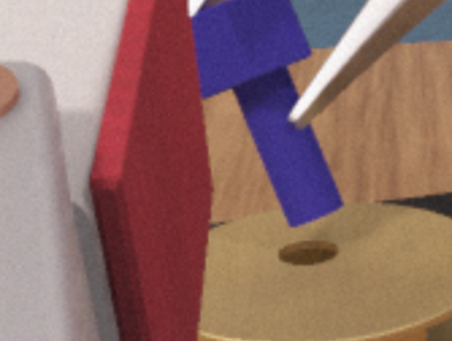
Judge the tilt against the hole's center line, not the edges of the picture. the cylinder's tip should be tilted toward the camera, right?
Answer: no
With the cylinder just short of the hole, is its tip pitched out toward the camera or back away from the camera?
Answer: Out toward the camera
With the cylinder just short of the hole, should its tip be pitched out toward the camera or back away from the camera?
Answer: Back away from the camera
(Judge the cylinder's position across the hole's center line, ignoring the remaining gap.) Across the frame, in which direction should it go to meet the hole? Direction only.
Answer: left
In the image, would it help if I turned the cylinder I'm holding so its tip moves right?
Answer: No
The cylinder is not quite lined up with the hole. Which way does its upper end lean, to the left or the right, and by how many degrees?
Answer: To the left, 17°
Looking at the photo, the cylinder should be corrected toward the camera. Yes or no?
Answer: Yes
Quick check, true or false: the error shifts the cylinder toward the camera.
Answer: False
